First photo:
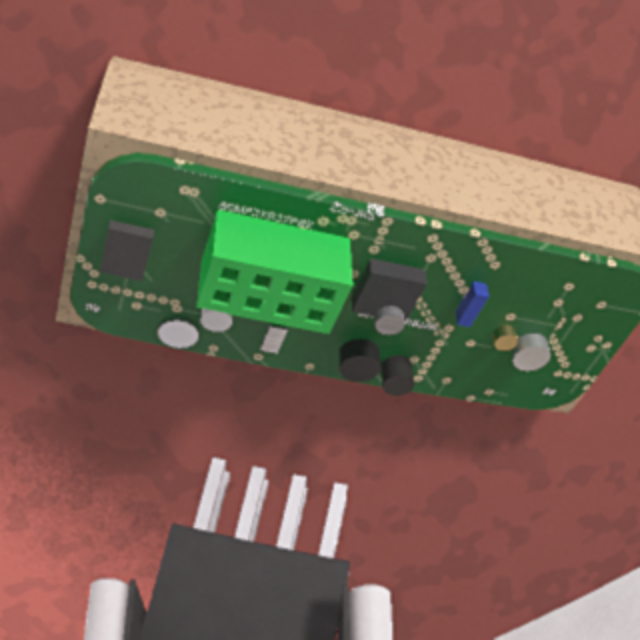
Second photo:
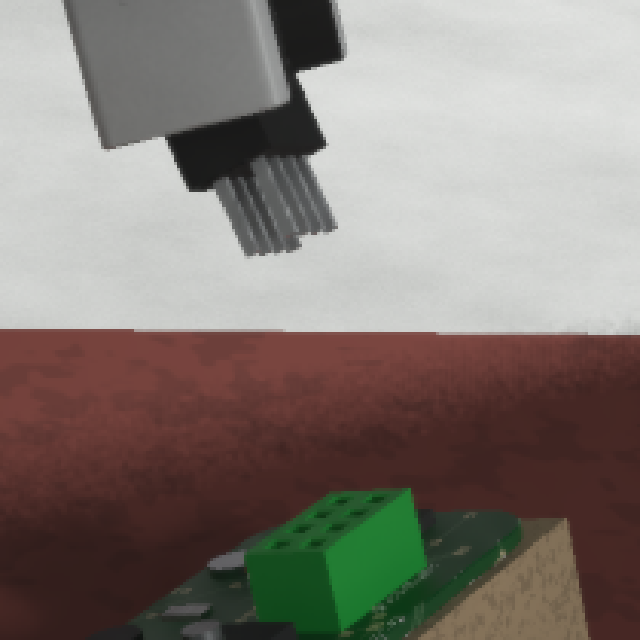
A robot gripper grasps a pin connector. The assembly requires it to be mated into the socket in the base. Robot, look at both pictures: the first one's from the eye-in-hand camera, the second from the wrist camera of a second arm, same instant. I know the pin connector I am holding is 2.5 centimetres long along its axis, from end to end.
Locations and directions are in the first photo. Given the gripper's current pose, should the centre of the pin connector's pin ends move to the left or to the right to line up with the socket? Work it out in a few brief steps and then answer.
Leading end at (280, 479), socket at (273, 296)
Gap along the axis ≈ 35.5 mm
Pushed straight in, it lands at (282, 280)
Its miss has a component of 8.7 px to the right
Scale that way ≈ 6.54 px/mm
Offset = 8.7 / 6.54 = 1.3 mm
Answer: Left
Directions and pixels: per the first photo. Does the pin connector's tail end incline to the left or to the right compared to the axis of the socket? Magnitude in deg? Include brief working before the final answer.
Leading end at (280, 479)
20 mm back along its center line: (243, 632)
If it were straight, that would be at (279, 624)
The difference has a component of 37.1 px to the left
At about 8.71 px/mm, that's 37.1 / 8.71 = 4.3 mm
Its tail end leans asin(4.3 / 20) = 12° that way, so its leading end points to the right
Answer: 12° left
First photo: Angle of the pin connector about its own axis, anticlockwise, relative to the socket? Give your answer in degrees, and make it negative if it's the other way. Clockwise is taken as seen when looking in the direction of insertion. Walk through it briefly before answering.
Across its leading end, its midline runs from (215, 465) to (346, 492)
Matched to the socket, that would run from (216, 460) to (343, 496)
So it's rolled about 16° anticlockwise
Answer: 16
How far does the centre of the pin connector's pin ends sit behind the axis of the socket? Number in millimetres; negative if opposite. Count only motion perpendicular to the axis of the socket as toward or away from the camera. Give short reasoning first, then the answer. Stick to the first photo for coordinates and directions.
The first photo: leading end at (280, 479), socket at (273, 296)
The second photo: leading end at (293, 242), socket at (327, 520)
Let g be the gap along the axis, d the offset away from the first photo's camera, and s the offset to the right in the first photo
s ≈ 1.3 mm
In the first photo it looks 23.1 mm out along the axis: 0.72 g + 0.69 d = 23.1
In the second photo it looks 3.0 mm across the axis (right is positive): -0.95 d - 0.32 s = 3.0
Solving: g = 35.5 mm, d = -3.6 mm
Answer: -3.6
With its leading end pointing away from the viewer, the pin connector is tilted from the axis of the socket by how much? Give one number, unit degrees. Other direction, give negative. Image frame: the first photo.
-17
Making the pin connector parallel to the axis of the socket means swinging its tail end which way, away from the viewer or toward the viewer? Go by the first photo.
Toward
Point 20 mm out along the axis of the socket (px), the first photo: (271, 399)
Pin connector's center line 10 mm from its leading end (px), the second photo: (258, 166)
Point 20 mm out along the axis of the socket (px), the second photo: (294, 367)
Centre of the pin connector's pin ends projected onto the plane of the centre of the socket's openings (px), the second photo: (352, 520)
